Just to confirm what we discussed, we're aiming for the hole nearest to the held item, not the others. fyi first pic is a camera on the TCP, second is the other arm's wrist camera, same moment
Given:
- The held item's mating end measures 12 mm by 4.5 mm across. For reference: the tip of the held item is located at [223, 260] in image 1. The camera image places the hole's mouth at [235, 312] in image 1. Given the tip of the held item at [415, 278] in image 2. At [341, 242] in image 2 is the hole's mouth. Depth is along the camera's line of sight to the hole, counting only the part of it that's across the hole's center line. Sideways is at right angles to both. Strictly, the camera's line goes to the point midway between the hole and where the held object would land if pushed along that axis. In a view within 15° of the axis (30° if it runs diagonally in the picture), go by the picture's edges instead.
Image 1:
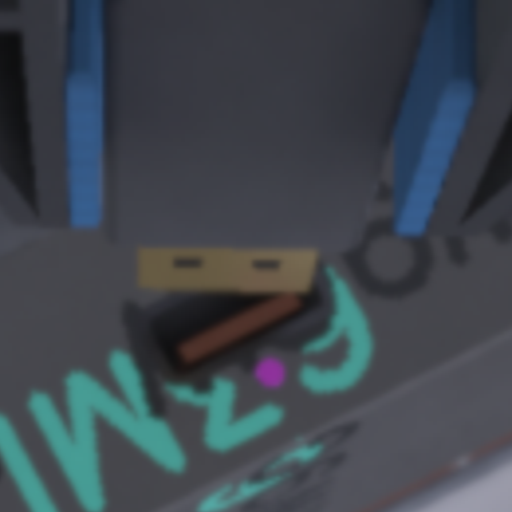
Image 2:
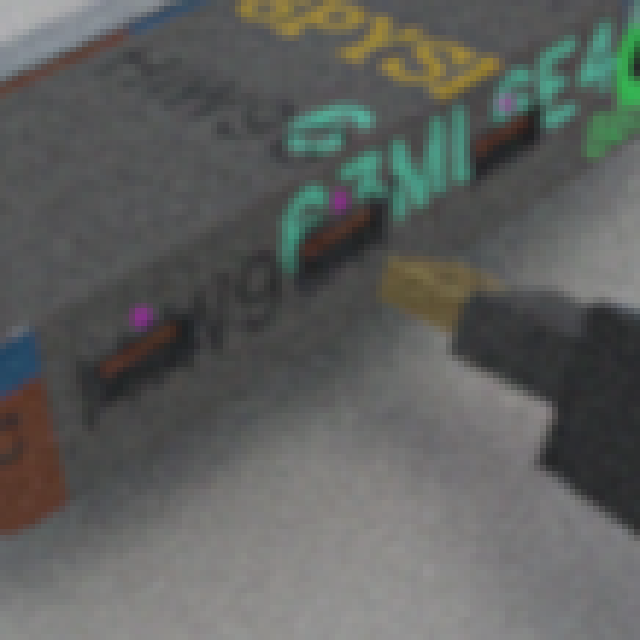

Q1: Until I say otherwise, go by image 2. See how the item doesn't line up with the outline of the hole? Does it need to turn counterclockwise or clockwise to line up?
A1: counterclockwise
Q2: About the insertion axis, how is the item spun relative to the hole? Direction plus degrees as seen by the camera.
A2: CW 29.3°
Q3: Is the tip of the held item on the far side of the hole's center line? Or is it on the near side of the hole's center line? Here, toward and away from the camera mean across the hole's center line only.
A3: far side
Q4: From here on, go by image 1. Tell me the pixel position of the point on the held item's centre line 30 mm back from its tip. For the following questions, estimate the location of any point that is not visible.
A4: [249, 80]
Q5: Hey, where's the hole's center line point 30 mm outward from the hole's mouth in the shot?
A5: [261, 155]
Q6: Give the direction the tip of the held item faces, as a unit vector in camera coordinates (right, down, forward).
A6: [0.02, 0.23, 0.97]
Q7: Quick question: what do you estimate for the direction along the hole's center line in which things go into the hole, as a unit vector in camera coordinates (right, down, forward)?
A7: [0.02, 0.23, 0.97]
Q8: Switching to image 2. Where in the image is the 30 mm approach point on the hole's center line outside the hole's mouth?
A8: [554, 346]
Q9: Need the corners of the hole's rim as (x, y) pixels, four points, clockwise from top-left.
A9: [298, 247], [380, 198], [382, 237], [301, 286]
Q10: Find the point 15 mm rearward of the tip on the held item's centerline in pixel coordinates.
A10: [523, 330]
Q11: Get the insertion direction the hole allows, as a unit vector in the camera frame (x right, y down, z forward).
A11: [-0.72, -0.29, 0.64]
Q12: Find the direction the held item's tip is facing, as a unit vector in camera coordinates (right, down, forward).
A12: [-0.72, -0.29, 0.64]
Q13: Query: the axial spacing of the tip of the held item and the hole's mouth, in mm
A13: 10.1 mm
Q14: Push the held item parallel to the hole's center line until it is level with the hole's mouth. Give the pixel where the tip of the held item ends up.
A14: [348, 245]
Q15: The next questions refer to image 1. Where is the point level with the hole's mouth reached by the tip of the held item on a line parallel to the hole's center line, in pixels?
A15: [216, 307]
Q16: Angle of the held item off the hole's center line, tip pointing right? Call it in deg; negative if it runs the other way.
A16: 0.0
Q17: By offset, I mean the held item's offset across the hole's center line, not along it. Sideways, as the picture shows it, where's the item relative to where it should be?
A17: Too far left
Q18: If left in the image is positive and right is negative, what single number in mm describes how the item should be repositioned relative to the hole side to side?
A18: -1.4 mm
